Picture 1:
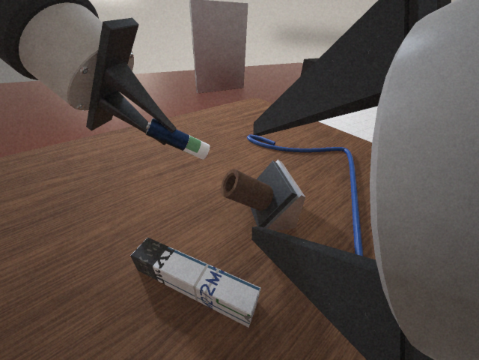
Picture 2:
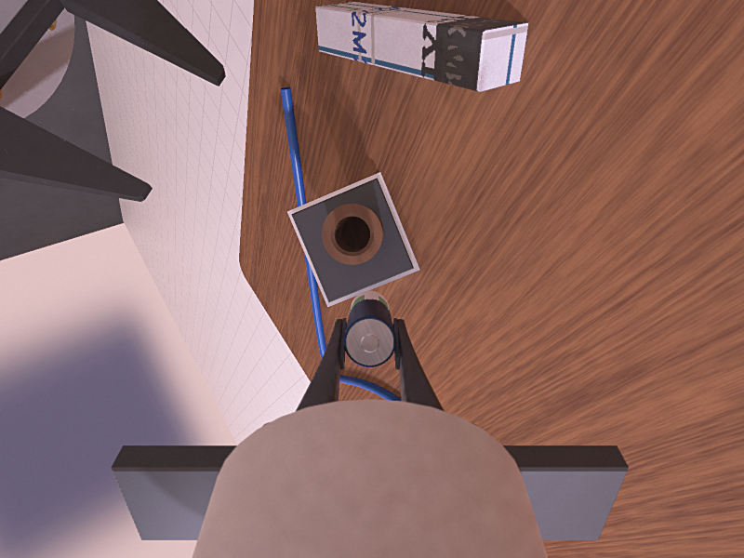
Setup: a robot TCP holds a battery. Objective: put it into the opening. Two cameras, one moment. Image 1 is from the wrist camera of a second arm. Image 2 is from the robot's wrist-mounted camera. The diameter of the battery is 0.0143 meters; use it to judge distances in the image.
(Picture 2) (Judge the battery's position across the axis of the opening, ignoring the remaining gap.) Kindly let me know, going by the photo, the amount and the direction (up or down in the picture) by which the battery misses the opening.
Down, 27.6 mm
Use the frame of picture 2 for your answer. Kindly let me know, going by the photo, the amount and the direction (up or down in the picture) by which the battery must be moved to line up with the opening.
Up, 27.6 mm
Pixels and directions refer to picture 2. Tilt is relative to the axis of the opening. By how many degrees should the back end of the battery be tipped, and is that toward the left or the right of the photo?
2°, toward the left.
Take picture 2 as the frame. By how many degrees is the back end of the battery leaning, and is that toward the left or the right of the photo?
2°, toward the right.
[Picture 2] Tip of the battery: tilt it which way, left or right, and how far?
2° to the right
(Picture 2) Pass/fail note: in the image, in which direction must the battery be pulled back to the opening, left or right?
Left
